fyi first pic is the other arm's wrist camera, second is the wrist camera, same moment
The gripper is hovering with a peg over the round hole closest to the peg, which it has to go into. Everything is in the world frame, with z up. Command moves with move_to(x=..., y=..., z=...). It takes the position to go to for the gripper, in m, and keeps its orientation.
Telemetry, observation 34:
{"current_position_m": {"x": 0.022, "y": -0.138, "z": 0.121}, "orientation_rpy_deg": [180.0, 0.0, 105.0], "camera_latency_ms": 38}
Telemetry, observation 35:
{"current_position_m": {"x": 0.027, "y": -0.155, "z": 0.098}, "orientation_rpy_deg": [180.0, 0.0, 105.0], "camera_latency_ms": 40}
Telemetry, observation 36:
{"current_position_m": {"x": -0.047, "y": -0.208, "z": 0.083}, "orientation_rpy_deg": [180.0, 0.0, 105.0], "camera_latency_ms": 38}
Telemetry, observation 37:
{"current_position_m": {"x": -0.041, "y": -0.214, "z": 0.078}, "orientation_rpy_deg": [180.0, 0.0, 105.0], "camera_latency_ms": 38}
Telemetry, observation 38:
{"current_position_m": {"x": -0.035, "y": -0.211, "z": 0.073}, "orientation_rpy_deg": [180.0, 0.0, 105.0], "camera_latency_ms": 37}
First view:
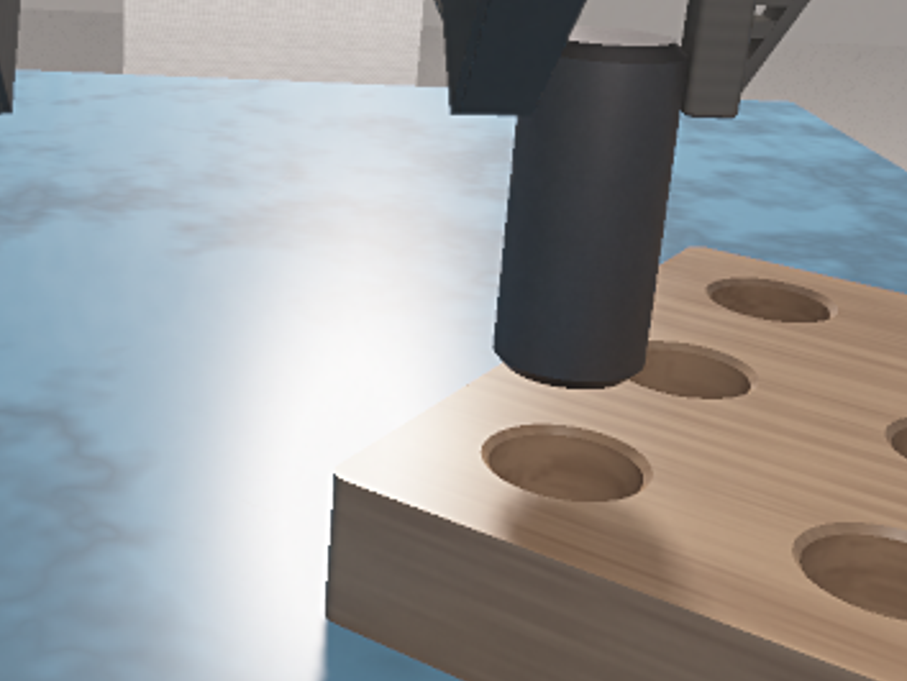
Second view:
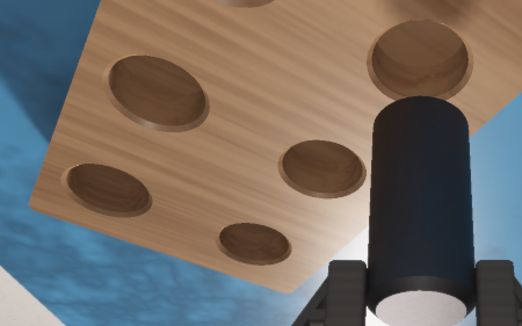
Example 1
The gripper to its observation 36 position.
move_to(x=-0.047, y=-0.208, z=0.083)
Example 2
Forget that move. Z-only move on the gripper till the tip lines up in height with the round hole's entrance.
move_to(x=-0.035, y=-0.211, z=0.061)
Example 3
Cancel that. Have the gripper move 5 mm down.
move_to(x=-0.035, y=-0.211, z=0.068)
